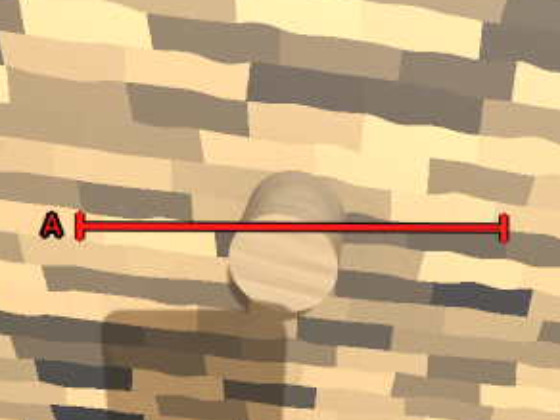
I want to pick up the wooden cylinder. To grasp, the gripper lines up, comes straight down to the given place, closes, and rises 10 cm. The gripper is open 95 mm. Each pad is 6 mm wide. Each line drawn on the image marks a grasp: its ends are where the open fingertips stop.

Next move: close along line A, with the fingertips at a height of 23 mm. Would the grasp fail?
Yes
